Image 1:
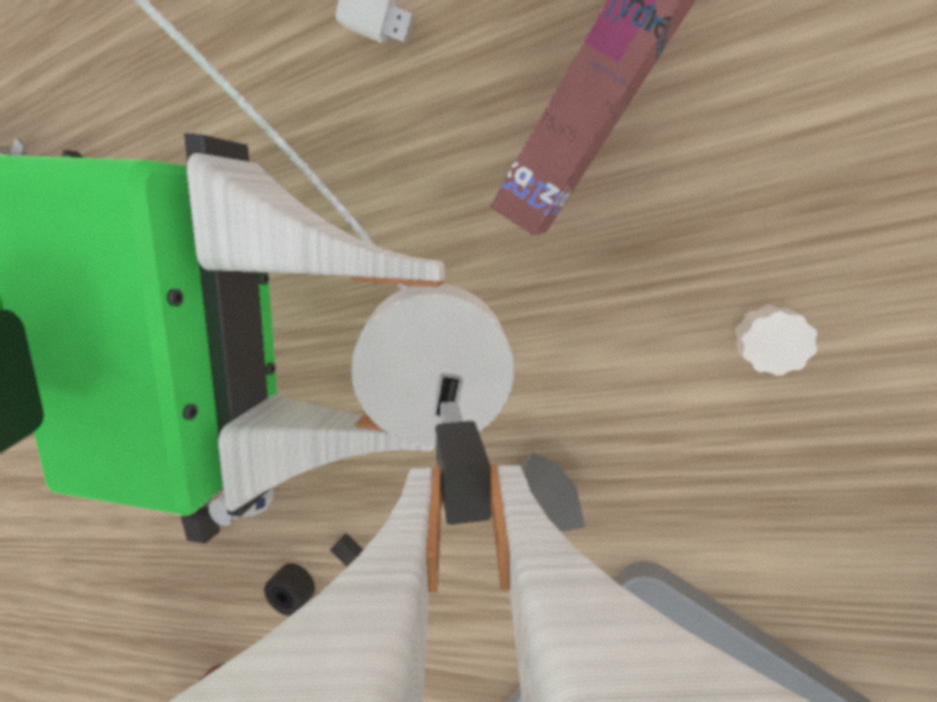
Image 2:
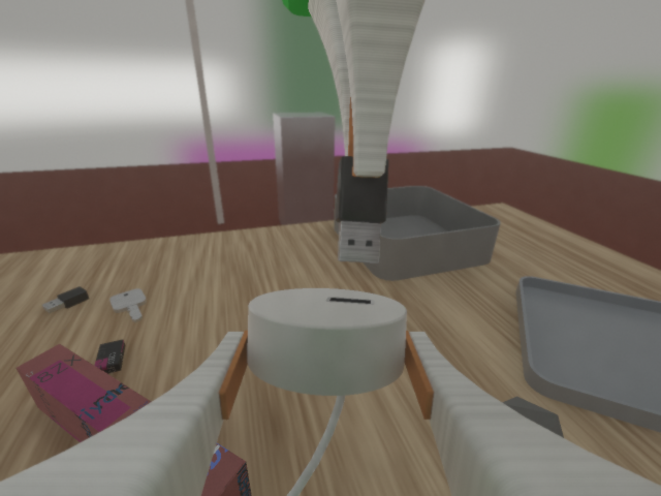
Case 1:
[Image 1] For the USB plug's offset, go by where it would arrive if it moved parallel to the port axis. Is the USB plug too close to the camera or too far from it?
Too far
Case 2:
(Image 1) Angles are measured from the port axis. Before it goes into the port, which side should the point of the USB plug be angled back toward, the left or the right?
It should be angled back toward the right.
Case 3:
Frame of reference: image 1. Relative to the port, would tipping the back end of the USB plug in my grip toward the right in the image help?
No
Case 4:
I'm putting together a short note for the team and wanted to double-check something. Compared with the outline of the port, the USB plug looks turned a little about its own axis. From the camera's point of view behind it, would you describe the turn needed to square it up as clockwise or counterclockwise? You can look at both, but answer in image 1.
Clockwise
